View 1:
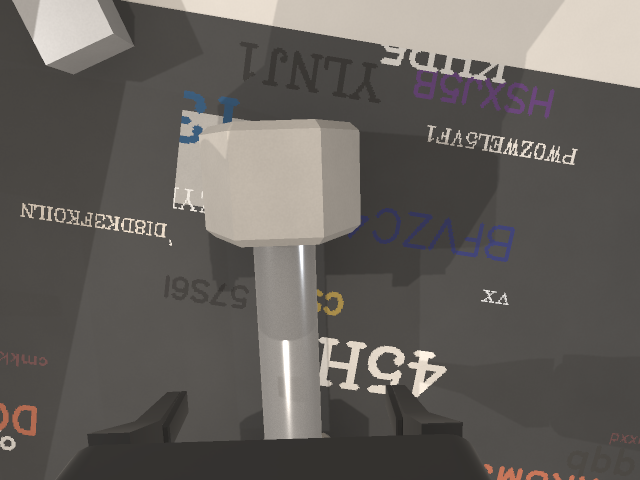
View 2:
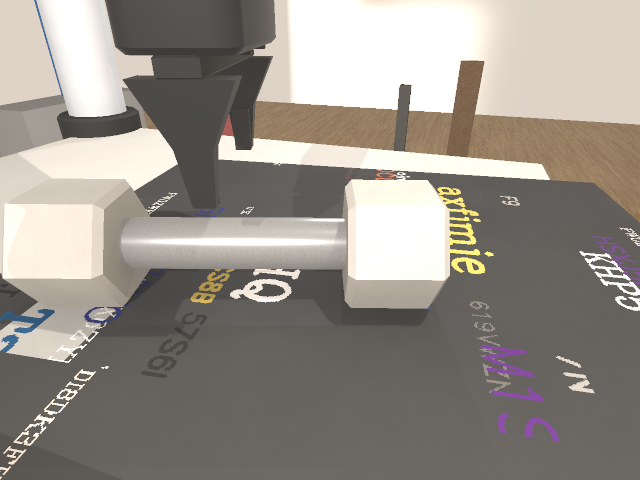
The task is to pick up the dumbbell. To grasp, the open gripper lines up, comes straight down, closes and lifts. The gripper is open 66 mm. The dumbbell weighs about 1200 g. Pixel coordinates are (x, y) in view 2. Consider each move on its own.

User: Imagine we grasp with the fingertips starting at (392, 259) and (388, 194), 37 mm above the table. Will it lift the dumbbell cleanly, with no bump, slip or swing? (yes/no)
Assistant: no

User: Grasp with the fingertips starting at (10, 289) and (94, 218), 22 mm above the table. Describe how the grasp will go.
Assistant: It swings in the fingers, since they grip too far from its center of mass.

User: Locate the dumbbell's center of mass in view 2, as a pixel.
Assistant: (237, 243)

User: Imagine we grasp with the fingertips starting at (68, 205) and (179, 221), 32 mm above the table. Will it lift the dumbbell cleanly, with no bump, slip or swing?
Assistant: No.

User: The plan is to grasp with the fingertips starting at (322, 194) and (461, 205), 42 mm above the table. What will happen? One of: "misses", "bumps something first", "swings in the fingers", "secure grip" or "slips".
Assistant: slips

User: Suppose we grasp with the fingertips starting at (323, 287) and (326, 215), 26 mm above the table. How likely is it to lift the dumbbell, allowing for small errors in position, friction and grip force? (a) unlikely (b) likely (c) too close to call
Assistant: c

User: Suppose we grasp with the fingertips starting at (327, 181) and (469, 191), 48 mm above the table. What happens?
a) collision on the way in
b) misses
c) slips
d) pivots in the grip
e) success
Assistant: c

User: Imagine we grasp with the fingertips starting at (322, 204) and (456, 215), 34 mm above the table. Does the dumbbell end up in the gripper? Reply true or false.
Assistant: false
